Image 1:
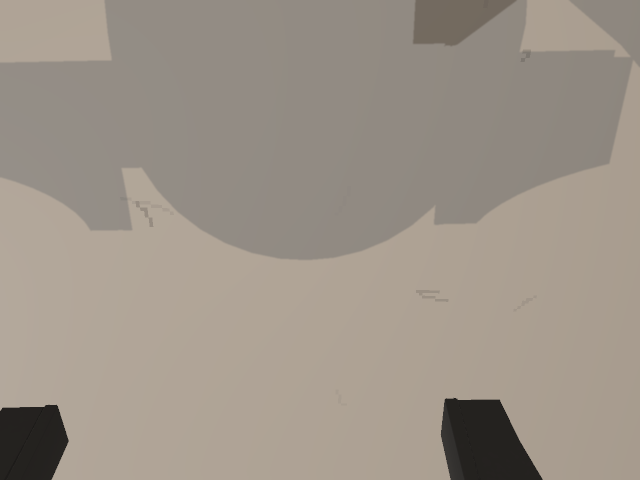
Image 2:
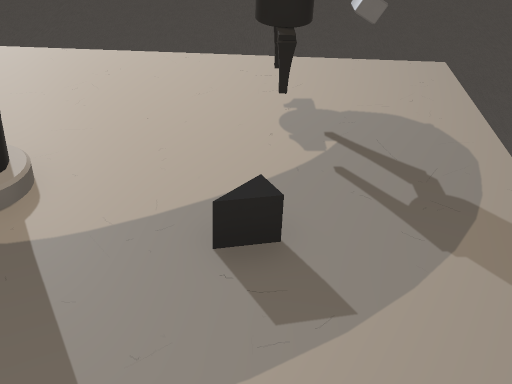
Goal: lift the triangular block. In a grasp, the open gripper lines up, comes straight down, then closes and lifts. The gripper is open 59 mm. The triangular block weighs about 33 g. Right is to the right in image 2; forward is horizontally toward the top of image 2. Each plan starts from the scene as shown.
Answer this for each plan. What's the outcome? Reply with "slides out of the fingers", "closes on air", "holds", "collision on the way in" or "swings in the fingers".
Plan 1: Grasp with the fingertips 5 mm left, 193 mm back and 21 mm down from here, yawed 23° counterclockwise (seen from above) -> closes on air
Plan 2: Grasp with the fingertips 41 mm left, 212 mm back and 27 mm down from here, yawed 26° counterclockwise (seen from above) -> holds
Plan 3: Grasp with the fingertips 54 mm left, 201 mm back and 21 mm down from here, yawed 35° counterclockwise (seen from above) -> holds
